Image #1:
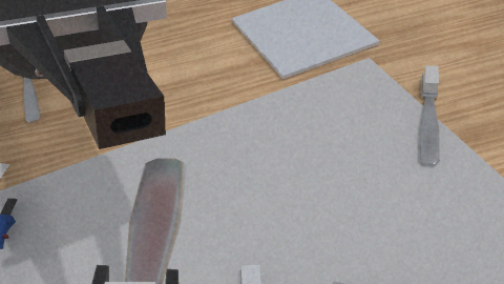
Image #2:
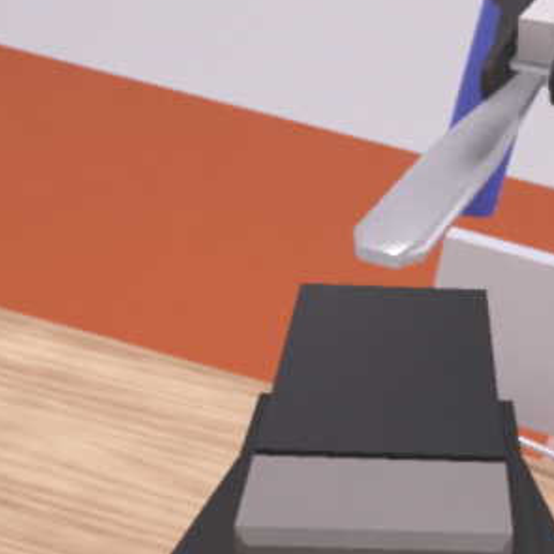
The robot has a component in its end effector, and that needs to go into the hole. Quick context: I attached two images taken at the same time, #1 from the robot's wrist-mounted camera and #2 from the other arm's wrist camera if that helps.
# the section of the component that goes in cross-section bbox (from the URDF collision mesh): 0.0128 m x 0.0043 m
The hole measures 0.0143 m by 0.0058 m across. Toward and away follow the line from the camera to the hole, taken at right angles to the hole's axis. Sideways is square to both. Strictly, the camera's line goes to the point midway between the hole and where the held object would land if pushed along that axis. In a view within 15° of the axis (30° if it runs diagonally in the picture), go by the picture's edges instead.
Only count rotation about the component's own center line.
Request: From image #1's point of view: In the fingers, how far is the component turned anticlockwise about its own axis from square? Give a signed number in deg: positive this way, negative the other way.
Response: 7

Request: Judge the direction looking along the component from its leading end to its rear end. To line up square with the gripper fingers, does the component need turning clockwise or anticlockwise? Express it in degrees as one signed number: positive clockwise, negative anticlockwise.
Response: -7

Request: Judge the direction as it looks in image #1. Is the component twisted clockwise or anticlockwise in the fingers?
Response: Anticlockwise
